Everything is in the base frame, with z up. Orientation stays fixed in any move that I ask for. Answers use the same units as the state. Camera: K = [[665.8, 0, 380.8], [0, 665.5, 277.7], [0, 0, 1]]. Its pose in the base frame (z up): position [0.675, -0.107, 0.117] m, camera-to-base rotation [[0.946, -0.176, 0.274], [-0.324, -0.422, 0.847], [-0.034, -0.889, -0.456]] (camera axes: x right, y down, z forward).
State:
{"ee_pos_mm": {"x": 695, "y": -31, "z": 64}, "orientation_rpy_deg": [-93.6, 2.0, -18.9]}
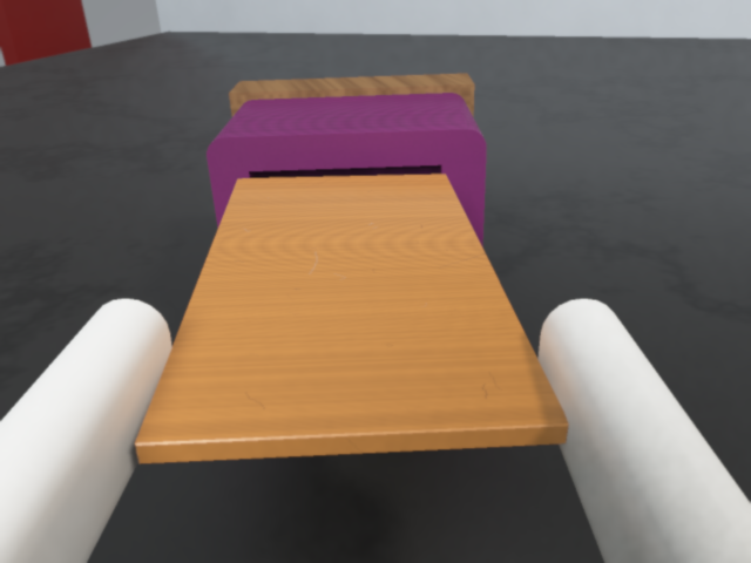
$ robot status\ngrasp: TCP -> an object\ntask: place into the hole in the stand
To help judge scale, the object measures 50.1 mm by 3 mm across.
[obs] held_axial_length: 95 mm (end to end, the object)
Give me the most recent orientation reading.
[-93.6, 2.0, -18.9]

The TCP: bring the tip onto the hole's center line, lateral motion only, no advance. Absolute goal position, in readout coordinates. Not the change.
{"x": 695, "y": -31, "z": 62}
